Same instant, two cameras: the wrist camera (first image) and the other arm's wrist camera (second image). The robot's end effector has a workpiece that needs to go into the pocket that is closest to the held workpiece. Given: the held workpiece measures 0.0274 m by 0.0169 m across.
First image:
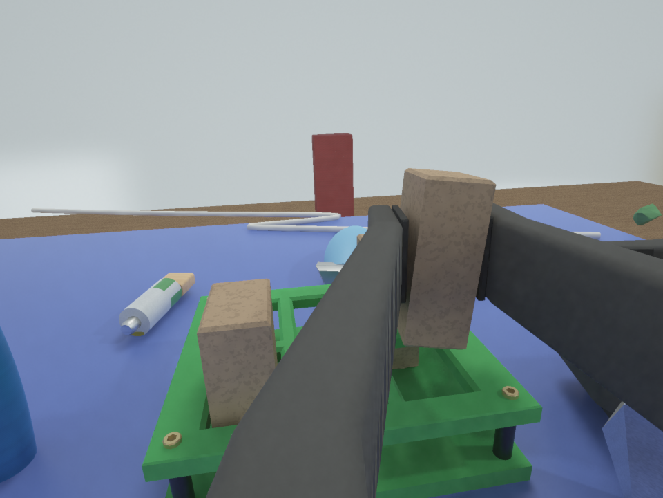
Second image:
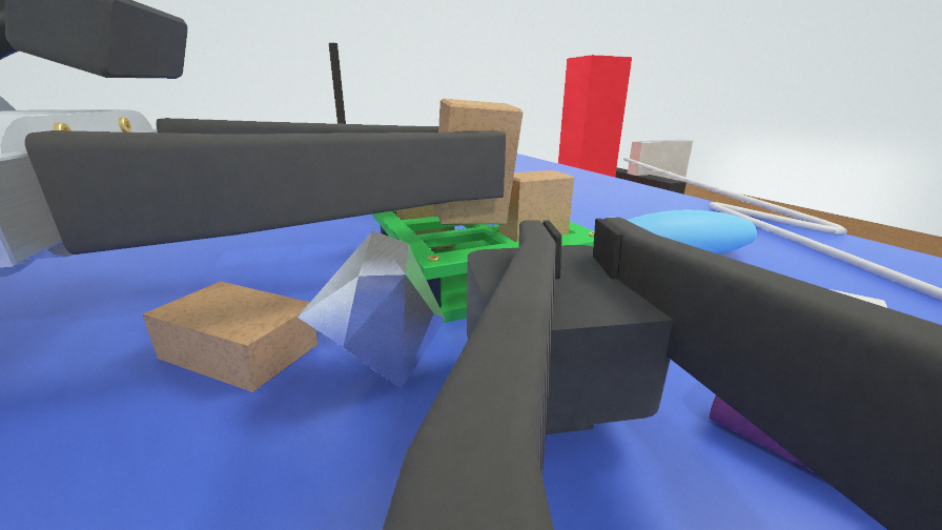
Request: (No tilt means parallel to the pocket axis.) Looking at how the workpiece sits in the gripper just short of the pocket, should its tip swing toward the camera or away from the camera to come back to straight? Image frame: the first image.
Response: Its tip should swing 5° away from the camera.

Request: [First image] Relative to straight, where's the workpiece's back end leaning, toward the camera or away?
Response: It's leaning away from the camera.

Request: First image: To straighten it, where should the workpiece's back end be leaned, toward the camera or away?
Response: It should be leaned toward the camera.

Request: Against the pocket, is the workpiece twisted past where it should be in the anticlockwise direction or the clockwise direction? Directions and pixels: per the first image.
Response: clockwise

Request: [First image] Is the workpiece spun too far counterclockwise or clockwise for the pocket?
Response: Clockwise

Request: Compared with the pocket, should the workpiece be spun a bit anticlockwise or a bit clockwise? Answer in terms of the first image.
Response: anticlockwise

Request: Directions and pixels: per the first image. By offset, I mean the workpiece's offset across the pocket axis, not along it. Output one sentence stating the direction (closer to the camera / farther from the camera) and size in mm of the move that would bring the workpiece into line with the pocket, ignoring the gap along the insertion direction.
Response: Move it 3.0 mm closer to the camera.

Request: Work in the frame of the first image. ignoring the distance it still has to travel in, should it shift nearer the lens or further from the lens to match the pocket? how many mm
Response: nearer the lens, 3.0 mm

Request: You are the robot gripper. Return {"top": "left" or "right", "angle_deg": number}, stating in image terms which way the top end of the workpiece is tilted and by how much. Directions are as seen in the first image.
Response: {"top": "right", "angle_deg": 5}
